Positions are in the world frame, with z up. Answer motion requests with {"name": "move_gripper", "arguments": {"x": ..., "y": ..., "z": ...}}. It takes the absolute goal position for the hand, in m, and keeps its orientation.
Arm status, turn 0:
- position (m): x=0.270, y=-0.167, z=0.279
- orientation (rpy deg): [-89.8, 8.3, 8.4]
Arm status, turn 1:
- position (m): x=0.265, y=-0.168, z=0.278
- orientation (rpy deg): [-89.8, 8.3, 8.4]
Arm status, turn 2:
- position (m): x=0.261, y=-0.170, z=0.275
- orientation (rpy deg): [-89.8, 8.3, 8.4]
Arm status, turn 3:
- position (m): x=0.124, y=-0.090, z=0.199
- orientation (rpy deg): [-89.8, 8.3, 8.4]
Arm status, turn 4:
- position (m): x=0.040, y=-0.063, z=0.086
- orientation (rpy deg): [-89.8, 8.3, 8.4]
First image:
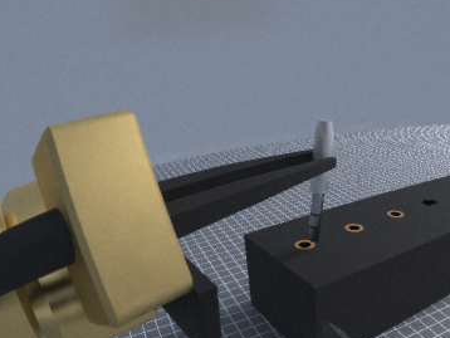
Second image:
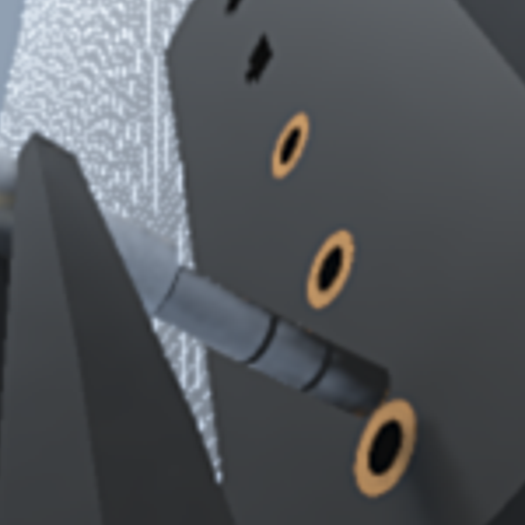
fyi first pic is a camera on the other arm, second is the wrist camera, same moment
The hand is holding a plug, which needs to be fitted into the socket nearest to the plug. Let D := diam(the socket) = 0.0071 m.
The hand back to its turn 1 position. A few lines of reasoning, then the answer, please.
Now at x=0.040, y=-0.063, z=0.086
Move by x=0.225, y=-0.105, z=0.192
x: 0.040 + 0.225 = 0.265
y: -0.063 - 0.105 = -0.168
z: 0.086 + 0.192 = 0.278
So: {"name": "move_gripper", "arguments": {"x": 0.265, "y": -0.168, "z": 0.278}}
